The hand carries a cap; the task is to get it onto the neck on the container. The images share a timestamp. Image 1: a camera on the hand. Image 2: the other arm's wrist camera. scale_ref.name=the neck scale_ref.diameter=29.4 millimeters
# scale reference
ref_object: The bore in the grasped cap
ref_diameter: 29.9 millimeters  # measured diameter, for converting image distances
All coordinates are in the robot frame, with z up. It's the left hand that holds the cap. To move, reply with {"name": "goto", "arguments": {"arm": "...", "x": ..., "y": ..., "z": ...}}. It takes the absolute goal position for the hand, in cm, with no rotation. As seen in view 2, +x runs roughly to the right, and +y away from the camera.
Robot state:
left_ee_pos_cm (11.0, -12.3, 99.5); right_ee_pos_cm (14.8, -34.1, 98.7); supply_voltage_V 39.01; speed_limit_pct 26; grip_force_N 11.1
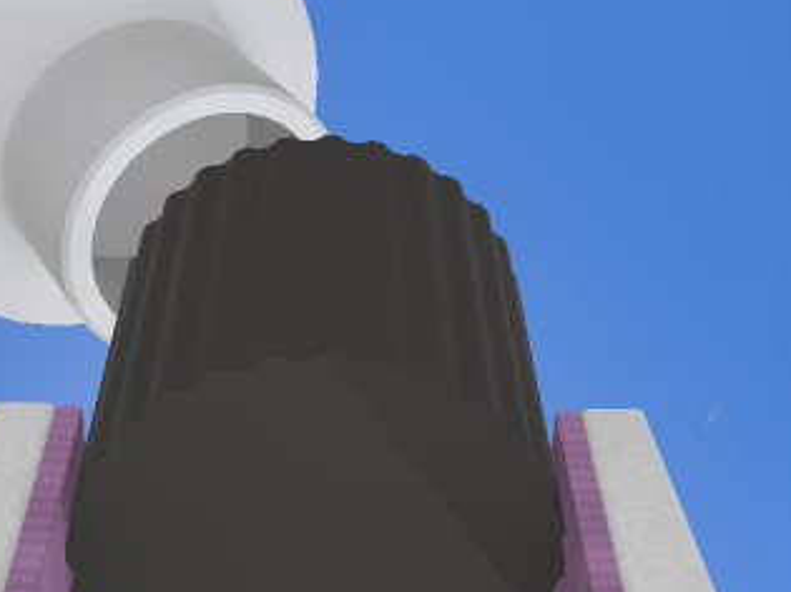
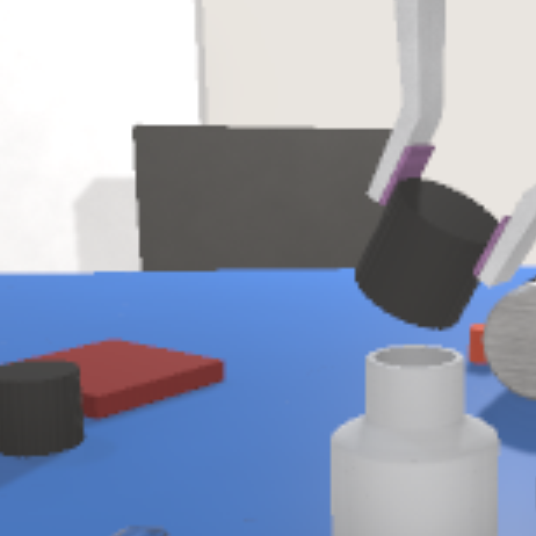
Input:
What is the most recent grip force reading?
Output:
11.1 N
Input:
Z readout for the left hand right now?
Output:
99.5 cm
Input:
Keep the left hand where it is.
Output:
{"name": "goto", "arguments": {"arm": "left", "x": 11.0, "y": -12.3, "z": 99.5}}
